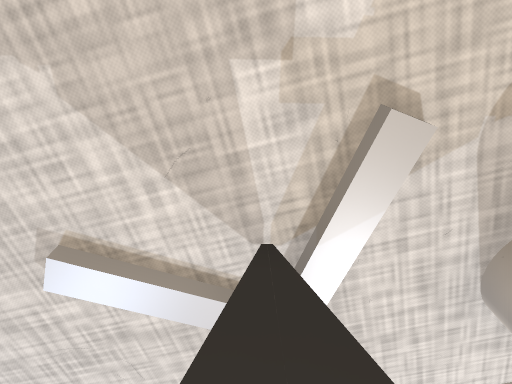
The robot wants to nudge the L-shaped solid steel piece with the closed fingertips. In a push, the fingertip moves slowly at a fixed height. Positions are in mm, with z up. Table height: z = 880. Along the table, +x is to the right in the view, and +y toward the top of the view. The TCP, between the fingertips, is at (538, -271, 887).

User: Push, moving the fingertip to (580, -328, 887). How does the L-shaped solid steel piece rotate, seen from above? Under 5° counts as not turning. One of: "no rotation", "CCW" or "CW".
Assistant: CW
